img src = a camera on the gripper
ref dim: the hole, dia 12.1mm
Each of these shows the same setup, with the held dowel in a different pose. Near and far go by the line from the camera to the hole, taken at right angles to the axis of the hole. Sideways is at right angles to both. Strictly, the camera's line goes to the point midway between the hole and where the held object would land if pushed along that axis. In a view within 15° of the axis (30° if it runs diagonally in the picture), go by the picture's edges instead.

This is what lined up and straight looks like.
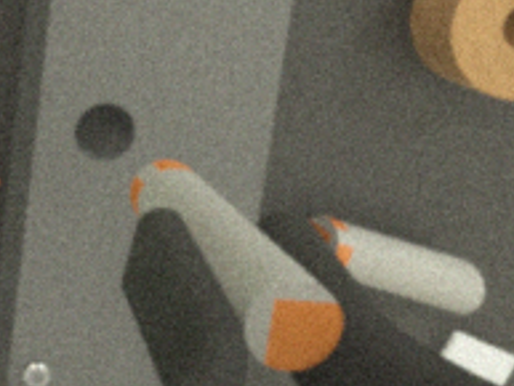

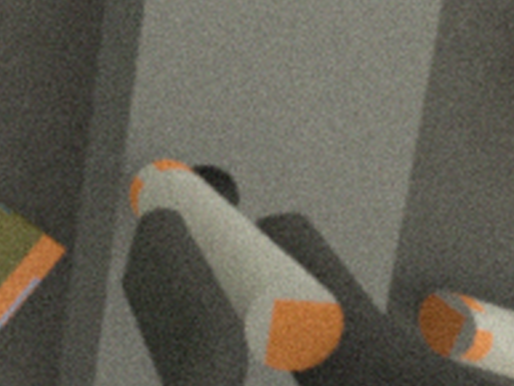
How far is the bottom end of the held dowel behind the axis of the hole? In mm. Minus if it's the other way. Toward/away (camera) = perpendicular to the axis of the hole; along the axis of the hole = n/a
-5.9

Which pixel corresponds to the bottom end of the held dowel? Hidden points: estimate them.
(164, 193)

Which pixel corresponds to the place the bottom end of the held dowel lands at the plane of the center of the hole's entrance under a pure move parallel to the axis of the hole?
(162, 190)

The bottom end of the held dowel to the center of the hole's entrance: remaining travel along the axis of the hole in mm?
0.9 mm
